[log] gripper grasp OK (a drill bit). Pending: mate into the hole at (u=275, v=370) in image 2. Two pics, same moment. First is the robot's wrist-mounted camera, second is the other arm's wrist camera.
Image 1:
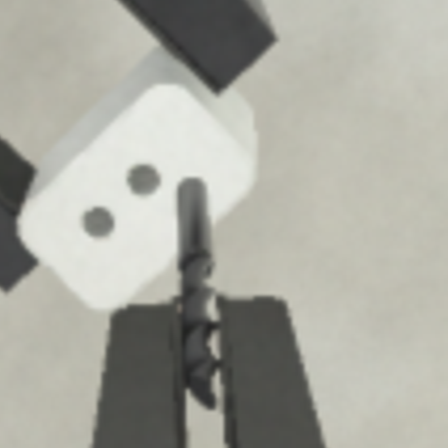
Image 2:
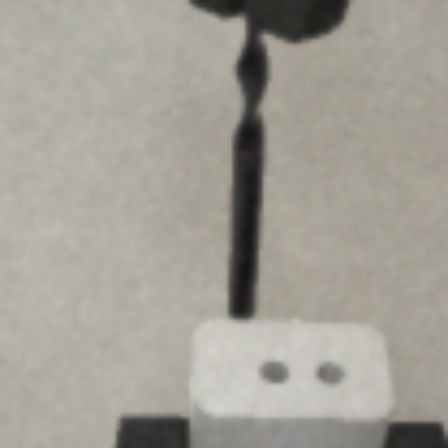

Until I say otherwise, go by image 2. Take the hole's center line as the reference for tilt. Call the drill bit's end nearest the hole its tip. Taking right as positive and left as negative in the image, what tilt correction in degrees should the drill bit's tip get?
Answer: -2.2°
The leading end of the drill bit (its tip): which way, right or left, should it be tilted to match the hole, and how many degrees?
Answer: Left, 2.2°
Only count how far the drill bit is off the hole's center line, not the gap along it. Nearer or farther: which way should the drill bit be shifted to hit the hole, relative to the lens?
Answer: Nearer
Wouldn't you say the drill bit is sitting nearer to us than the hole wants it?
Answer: No
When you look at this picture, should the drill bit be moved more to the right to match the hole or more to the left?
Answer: right
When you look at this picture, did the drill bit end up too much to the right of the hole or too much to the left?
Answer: left
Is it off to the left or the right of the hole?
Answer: left
